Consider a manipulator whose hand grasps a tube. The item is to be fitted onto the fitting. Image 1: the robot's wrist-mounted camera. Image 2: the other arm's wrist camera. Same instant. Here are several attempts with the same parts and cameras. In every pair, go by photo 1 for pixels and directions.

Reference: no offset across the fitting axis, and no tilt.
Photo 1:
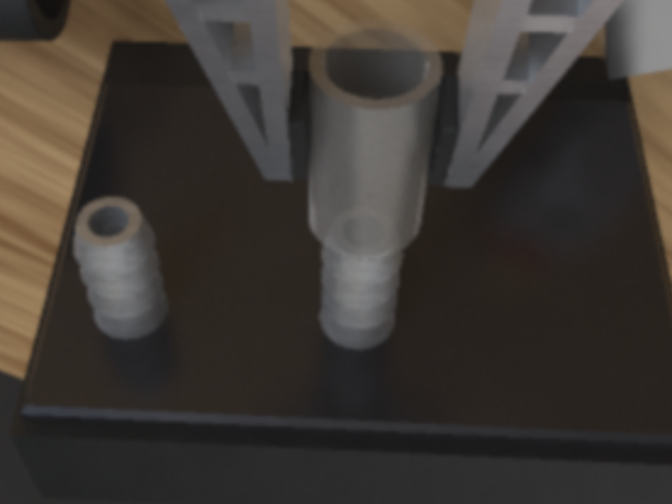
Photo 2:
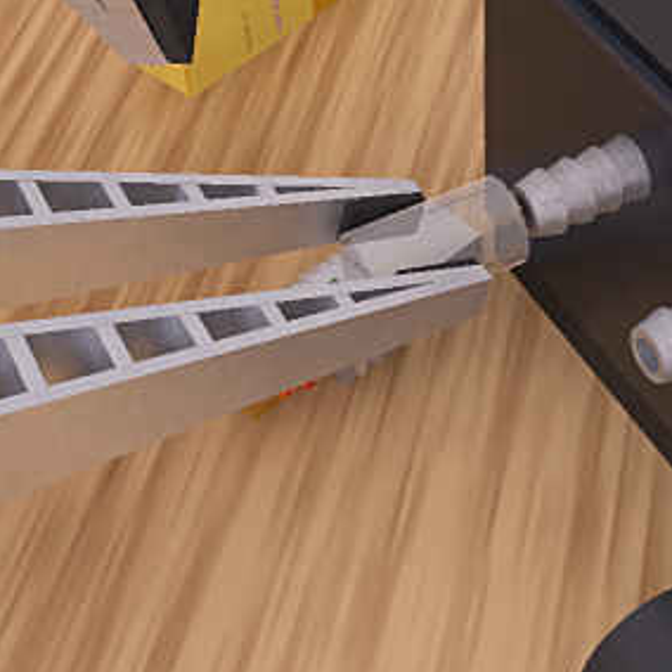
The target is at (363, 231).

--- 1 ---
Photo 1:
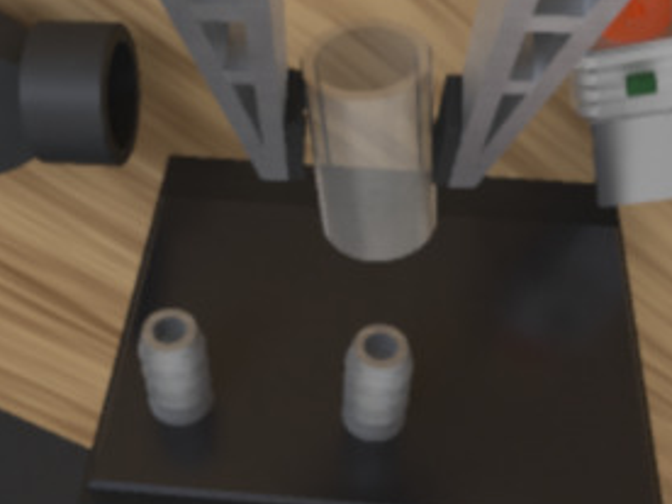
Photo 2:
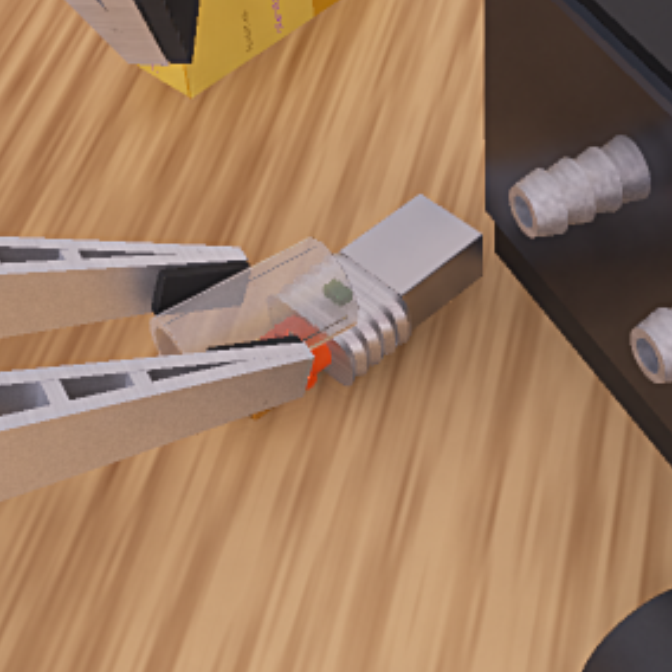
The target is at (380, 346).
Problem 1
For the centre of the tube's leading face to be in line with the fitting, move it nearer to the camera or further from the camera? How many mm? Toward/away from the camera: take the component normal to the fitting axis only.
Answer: further, 5 mm

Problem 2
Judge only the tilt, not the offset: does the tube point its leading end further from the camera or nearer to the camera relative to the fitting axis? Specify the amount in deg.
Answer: nearer, 0.1°

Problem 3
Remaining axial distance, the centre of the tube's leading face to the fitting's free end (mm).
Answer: 37 mm

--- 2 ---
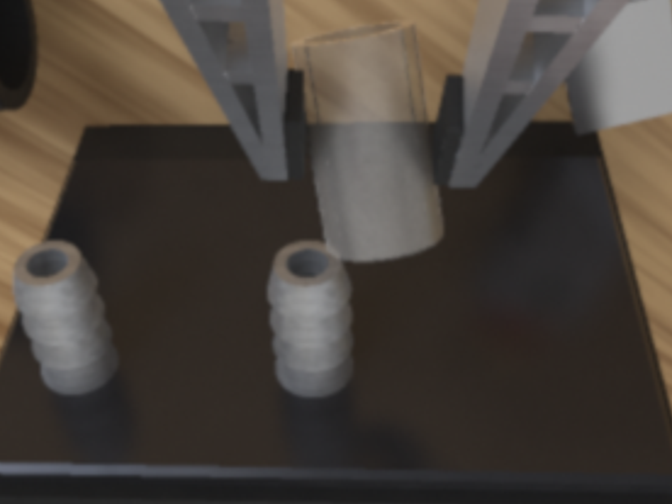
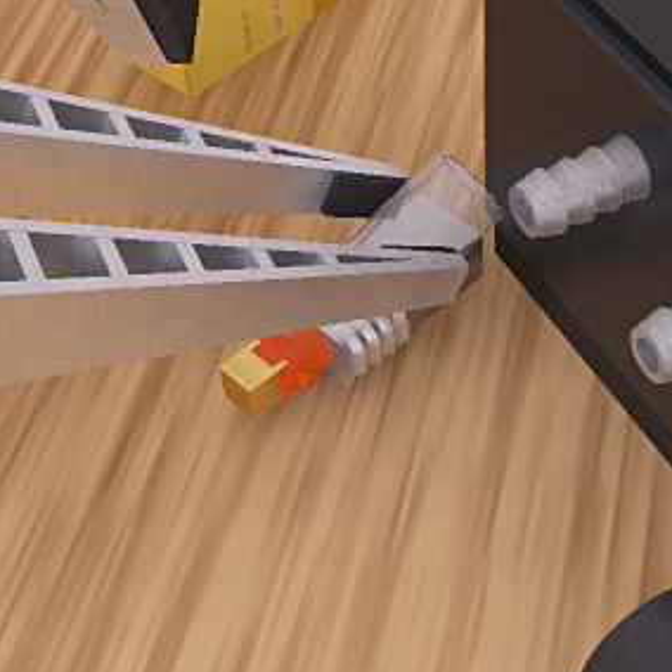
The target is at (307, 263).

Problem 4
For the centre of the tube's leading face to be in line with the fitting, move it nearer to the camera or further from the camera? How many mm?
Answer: 0 mm

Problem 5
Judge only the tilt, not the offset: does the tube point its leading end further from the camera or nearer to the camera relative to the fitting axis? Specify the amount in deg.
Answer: nearer, 24.5°

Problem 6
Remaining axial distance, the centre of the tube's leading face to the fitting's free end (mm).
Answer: 4 mm

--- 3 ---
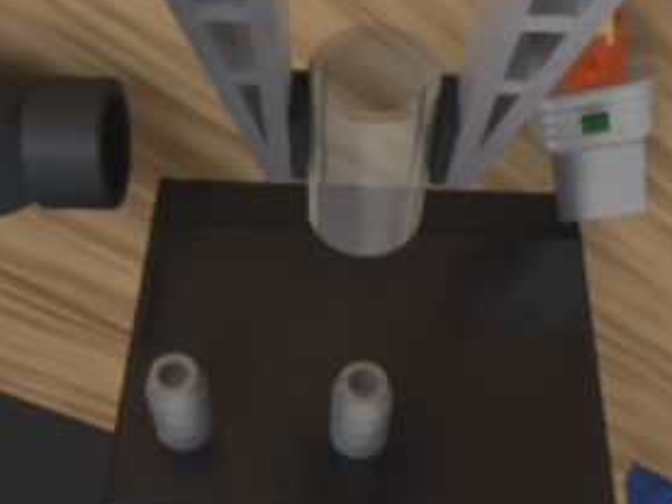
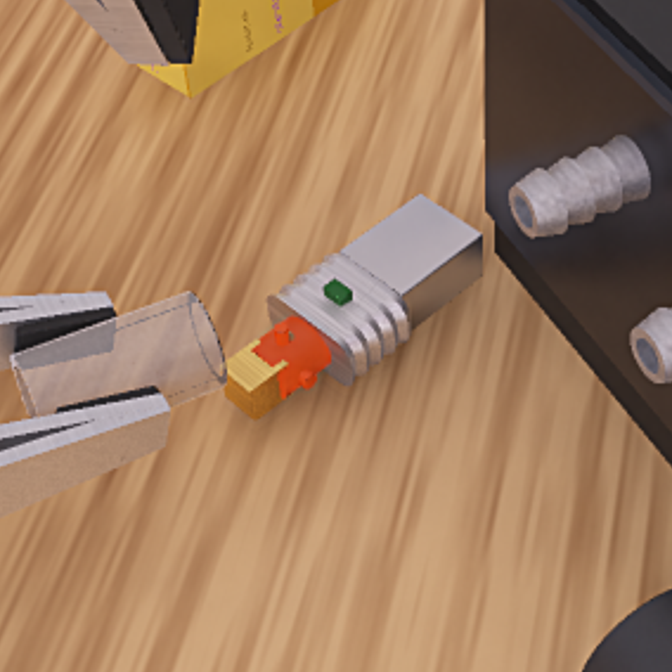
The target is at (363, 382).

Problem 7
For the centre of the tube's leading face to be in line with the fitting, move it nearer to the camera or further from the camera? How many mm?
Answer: further, 4 mm

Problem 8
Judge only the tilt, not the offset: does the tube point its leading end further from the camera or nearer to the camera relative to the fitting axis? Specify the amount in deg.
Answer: further, 2.8°

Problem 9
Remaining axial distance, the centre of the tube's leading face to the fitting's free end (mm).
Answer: 59 mm

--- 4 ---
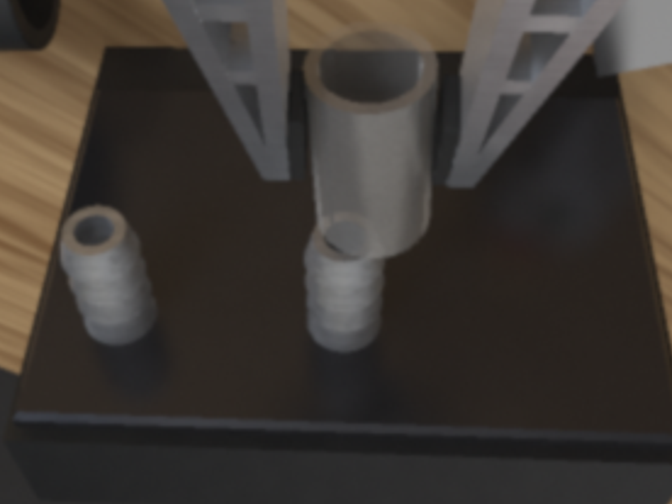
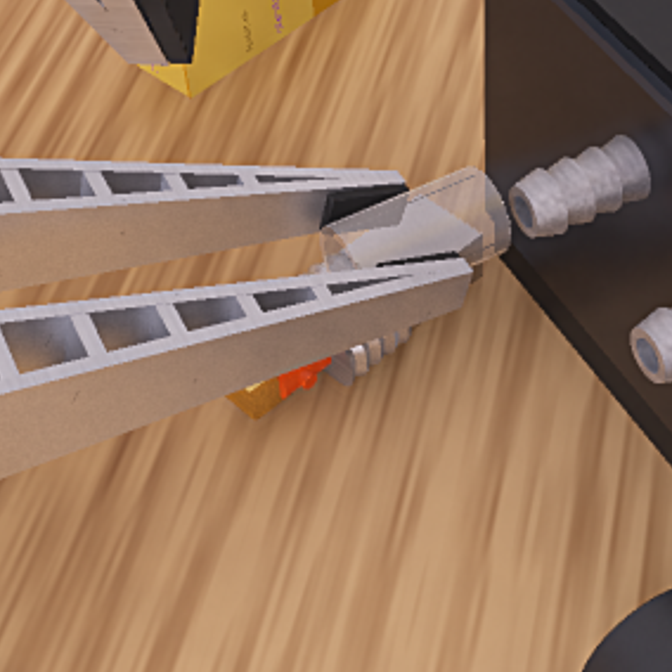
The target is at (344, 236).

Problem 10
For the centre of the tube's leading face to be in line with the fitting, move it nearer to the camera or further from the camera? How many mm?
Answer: 0 mm

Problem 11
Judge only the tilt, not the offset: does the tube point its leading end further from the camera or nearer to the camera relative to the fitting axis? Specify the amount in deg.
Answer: further, 1.1°

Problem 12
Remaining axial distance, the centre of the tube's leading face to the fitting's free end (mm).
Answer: 5 mm

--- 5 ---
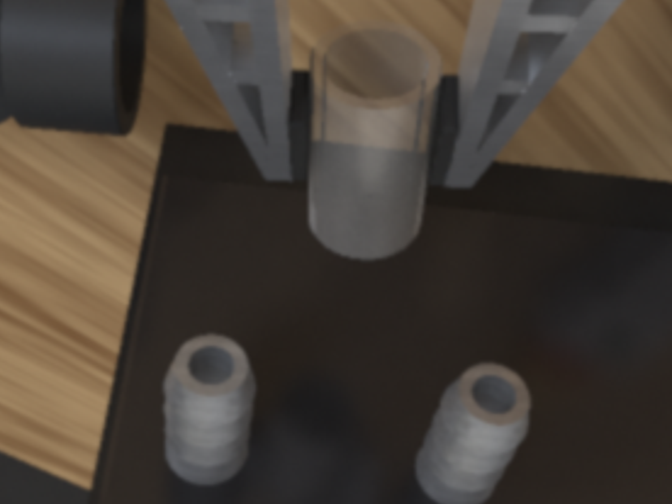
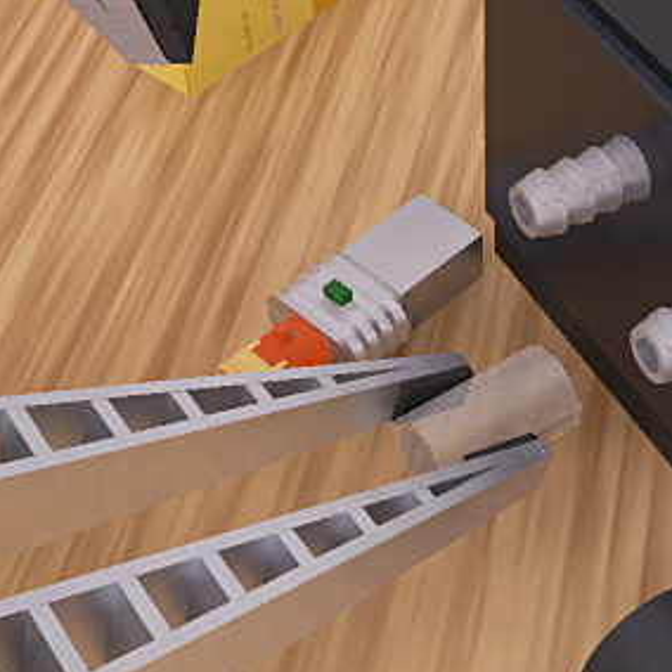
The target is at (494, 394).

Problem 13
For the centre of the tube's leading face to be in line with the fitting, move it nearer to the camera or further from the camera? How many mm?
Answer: nearer, 18 mm

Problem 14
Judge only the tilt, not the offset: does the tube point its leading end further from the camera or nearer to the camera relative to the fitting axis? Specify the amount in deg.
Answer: further, 3.4°

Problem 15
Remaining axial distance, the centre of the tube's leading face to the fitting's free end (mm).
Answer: 5 mm
